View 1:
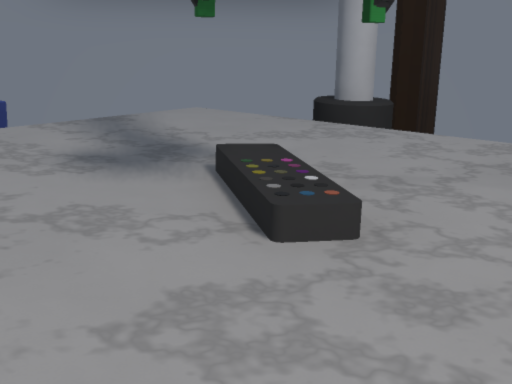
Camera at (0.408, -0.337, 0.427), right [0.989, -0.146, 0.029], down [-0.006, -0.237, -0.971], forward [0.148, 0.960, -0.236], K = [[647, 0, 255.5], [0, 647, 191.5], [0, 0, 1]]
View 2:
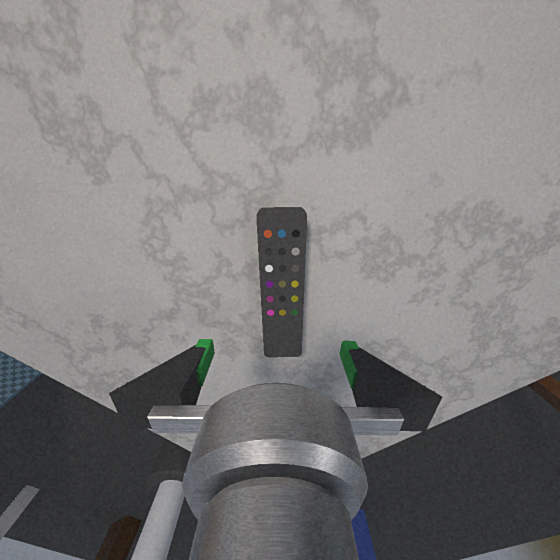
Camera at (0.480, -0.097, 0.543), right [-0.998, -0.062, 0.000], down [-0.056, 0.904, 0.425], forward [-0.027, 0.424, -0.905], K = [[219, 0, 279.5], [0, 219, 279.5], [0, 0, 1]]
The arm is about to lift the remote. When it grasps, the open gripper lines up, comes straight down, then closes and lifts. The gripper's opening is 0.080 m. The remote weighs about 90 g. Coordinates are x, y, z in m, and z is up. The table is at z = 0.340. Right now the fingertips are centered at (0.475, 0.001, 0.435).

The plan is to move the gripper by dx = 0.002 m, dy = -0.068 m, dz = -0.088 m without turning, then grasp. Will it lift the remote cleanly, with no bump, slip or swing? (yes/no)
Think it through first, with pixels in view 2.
Open fingertips: (234, 213) and (326, 215)
Their height above the table: 0.007 m
Way in: clear.
The fingers overlap it by 0.010 m from their tips.
Width at the pads: 0.041 m
Once gripped, the pads press on it head-on.
Weight: about 90 g
Center of mass: (282, 291), 0.075 m horizontally from the middle of where it's gripped
The pads can hold that.
Answer: yes

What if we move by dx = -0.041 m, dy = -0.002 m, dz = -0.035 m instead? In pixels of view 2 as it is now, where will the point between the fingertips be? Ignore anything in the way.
(330, 315)

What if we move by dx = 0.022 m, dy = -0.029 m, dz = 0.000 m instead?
(241, 306)

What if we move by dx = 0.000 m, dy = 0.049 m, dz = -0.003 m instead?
(273, 396)
